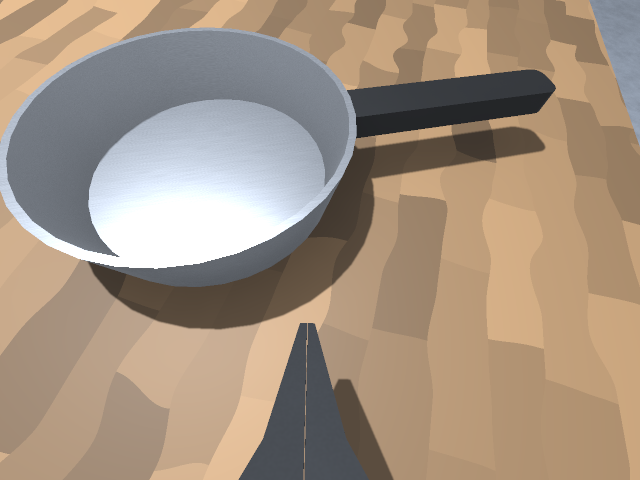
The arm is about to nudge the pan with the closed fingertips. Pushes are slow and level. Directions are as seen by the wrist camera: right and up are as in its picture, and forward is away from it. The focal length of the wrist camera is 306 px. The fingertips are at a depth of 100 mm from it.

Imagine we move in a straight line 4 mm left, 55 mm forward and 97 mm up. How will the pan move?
It slides, and turns counterclockwise by about 30° (seen from above).

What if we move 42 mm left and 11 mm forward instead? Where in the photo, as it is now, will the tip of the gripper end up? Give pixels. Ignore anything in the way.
(192, 334)
